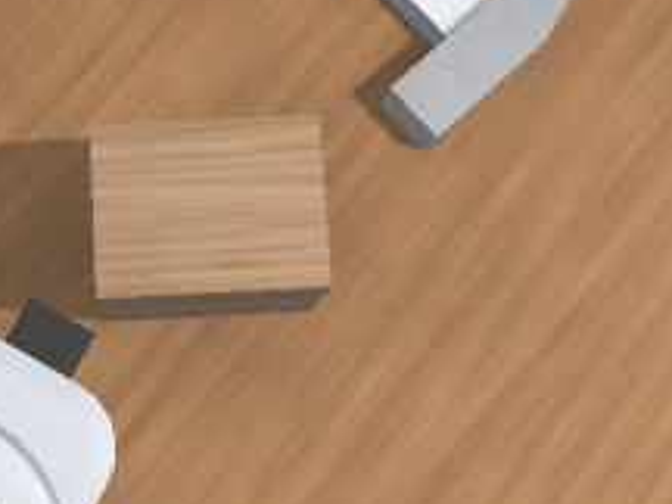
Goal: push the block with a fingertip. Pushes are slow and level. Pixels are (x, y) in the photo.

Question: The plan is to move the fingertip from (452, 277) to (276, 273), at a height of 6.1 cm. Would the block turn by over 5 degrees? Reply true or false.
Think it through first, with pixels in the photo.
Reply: In the photo, it goes mostly left.
The center of mass is at (206, 224). Projected to the push's height, it's at (208, 209).
The push's line passes below the center of mass.
Pushing left, below the center of mass, turns it clockwise.
Answer: true
